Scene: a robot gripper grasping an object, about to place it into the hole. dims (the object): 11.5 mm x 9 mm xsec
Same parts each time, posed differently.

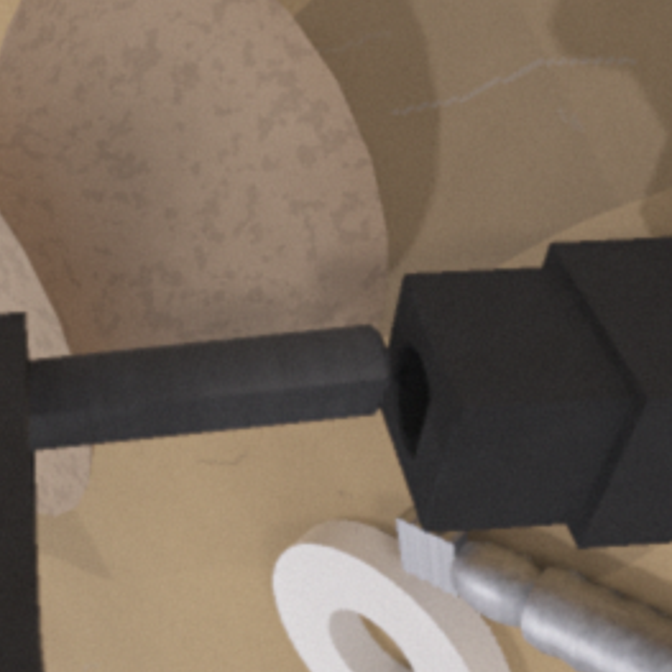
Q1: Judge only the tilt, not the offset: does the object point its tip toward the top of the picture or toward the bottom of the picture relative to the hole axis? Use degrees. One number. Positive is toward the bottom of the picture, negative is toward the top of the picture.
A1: -3
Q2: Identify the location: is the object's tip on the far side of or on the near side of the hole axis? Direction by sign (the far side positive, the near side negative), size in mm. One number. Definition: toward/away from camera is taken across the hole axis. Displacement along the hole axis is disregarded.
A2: 1.6
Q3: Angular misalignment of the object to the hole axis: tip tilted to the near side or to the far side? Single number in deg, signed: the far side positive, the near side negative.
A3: -3
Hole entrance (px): [411, 402]
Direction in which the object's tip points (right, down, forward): [0.99, -0.10, 0.01]

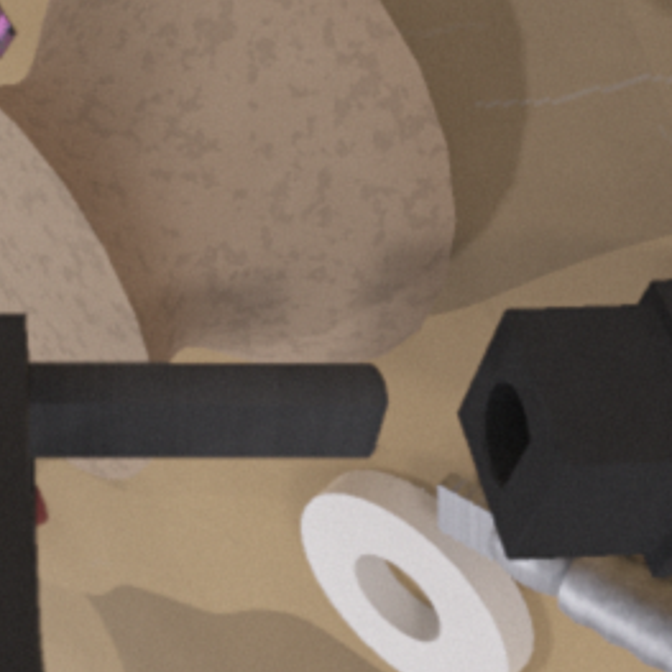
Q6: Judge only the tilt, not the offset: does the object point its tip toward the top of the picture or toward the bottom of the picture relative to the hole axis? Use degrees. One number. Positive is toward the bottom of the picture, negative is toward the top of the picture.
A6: 2
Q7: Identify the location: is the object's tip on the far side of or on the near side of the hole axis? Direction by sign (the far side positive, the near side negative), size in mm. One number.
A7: 2.3
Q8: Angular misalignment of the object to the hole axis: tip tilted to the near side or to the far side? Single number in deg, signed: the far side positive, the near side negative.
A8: 0
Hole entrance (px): [504, 435]
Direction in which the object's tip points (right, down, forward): [1.00, 0.01, 0.05]

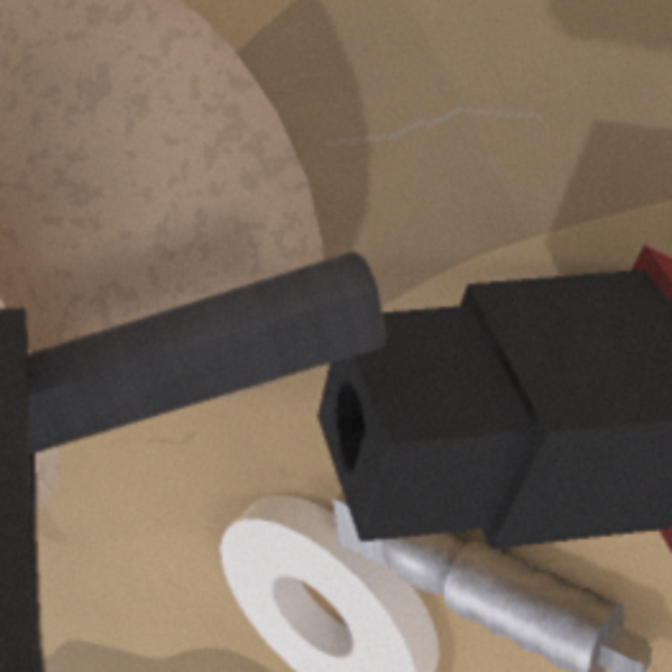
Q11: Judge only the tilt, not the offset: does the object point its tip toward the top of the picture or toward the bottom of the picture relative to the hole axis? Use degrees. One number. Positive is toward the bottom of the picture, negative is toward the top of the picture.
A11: -12
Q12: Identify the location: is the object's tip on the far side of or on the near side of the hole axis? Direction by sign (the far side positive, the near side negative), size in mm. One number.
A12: -20.1
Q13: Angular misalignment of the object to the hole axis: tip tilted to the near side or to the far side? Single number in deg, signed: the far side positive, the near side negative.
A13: -13
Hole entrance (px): [348, 428]
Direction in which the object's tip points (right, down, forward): [0.95, -0.30, -0.09]

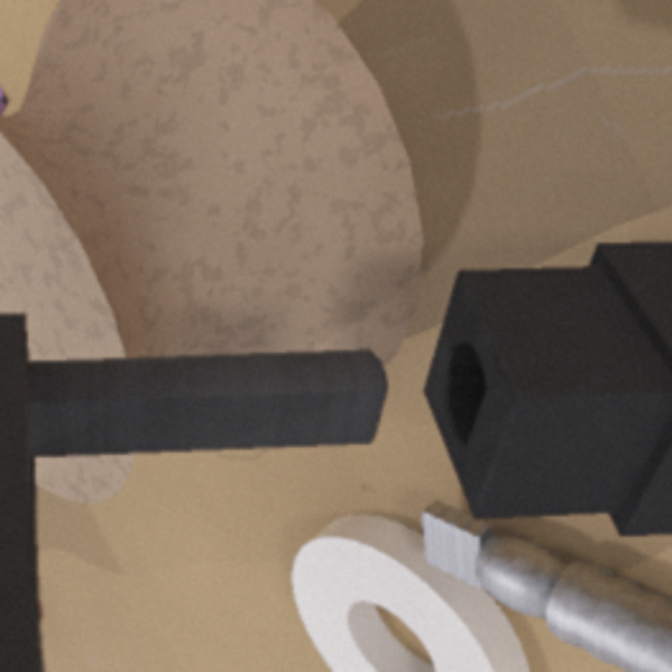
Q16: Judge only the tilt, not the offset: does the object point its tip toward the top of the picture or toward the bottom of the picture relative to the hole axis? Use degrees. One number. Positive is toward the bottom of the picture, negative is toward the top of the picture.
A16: 0
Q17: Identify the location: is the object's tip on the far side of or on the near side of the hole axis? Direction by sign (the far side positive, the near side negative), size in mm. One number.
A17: 0.0
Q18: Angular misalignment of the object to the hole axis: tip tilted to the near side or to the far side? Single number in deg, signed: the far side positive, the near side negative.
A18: 0
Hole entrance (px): [464, 393]
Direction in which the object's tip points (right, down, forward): [1.00, -0.03, 0.06]

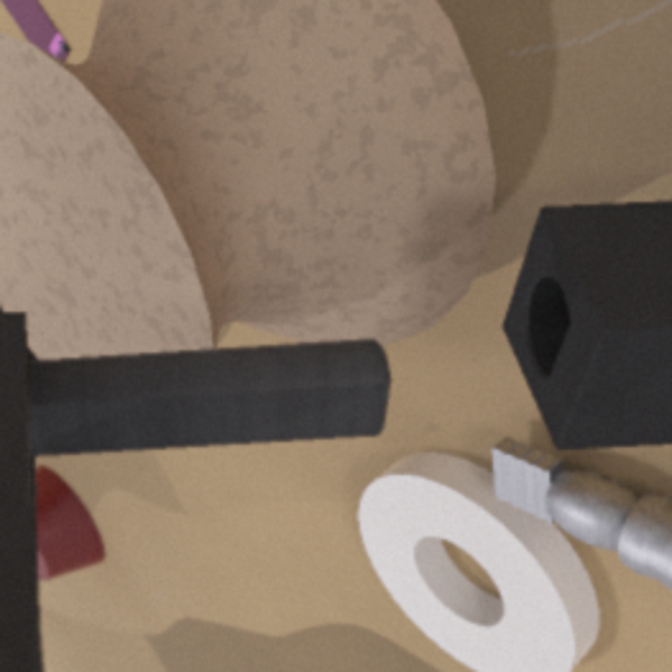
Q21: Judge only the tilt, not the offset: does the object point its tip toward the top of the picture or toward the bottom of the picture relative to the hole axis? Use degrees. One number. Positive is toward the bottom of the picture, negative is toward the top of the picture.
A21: -1
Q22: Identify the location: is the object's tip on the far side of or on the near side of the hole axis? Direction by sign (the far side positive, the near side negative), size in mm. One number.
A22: -6.2
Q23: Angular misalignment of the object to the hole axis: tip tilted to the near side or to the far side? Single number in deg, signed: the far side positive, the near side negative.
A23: -3
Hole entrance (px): [546, 327]
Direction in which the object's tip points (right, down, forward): [1.00, -0.07, -0.04]

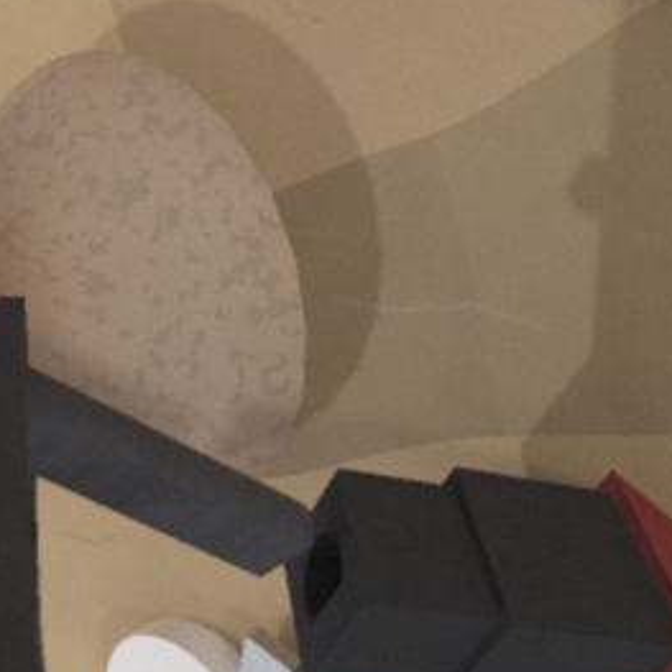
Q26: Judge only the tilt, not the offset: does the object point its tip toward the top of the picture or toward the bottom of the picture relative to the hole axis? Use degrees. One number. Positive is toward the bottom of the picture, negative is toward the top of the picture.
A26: 14
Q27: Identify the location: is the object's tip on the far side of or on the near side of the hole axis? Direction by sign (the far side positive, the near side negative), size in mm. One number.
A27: -3.1
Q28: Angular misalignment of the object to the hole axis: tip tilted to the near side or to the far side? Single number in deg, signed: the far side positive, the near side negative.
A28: 15
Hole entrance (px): [320, 576]
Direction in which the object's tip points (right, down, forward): [0.81, 0.46, 0.37]

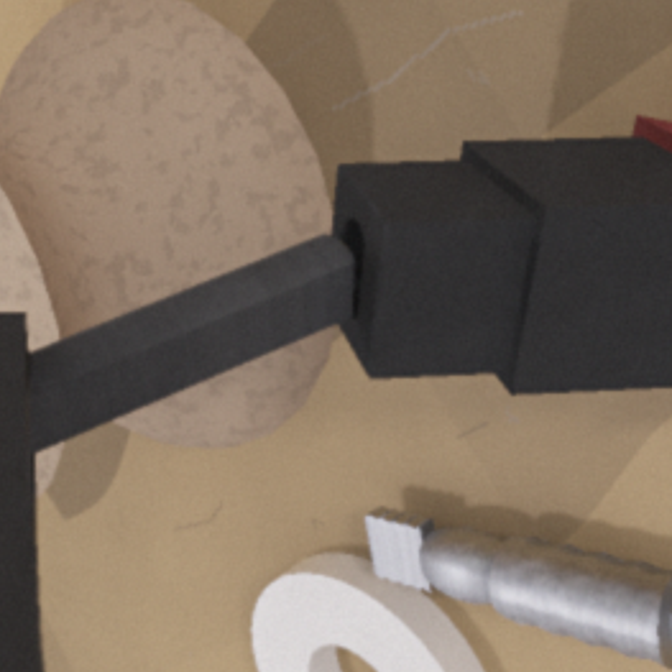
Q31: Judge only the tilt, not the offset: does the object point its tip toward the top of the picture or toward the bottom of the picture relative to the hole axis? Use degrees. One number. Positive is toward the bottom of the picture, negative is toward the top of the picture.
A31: -19
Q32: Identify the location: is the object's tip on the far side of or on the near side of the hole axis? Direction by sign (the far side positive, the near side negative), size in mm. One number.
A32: -1.8
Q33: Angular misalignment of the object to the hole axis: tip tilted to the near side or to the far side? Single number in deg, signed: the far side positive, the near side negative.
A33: 10
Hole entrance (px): [351, 267]
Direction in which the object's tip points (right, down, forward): [0.90, -0.36, 0.24]

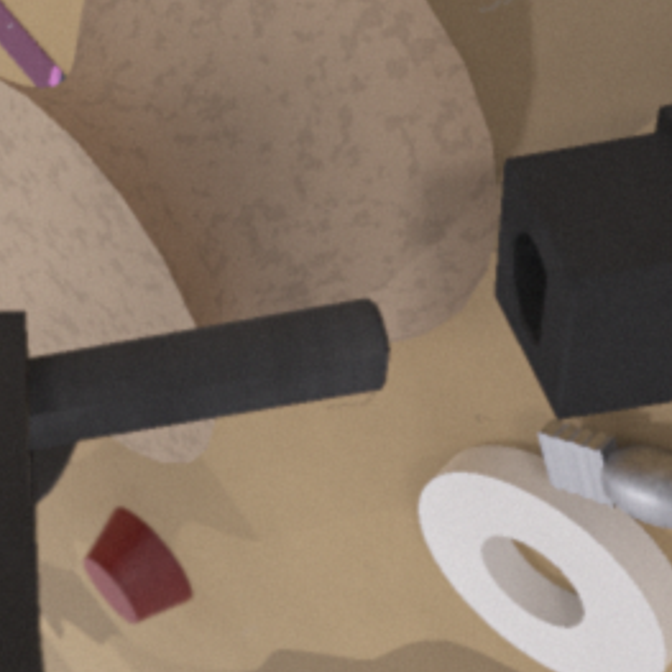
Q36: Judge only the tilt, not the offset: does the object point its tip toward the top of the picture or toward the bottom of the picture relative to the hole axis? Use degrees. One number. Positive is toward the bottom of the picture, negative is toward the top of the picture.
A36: -1
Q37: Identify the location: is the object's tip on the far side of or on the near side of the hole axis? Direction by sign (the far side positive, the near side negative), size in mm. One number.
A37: 0.4
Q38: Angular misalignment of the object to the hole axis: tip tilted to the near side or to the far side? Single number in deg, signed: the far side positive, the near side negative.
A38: -1
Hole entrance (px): [529, 288]
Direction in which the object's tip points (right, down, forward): [0.98, -0.18, -0.08]
